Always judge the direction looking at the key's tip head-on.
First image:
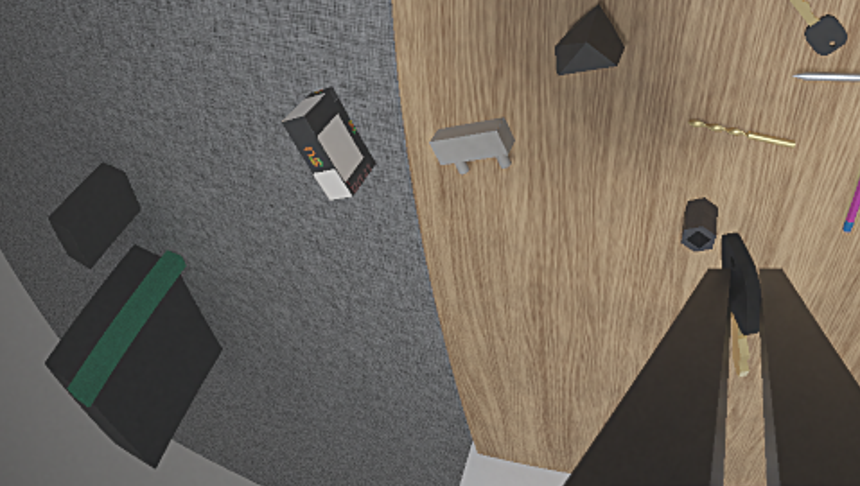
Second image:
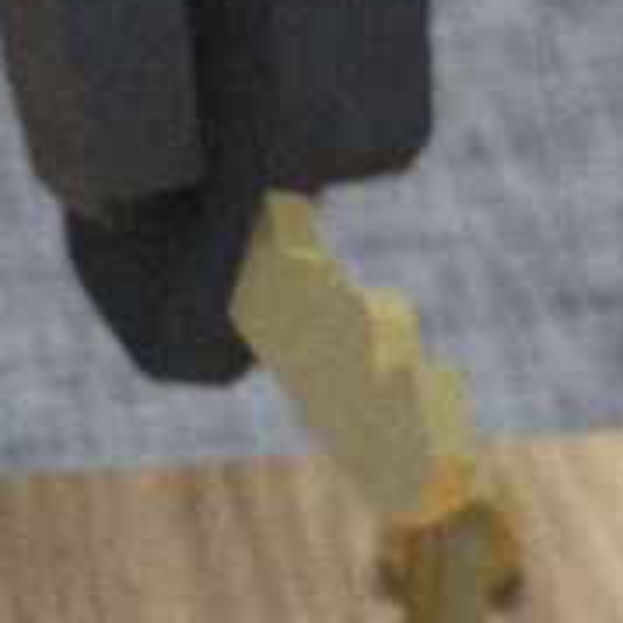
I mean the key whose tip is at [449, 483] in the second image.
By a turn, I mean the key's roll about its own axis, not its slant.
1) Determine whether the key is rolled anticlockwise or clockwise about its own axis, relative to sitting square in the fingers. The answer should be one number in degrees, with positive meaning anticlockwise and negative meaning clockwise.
-17

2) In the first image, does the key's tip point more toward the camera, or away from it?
away
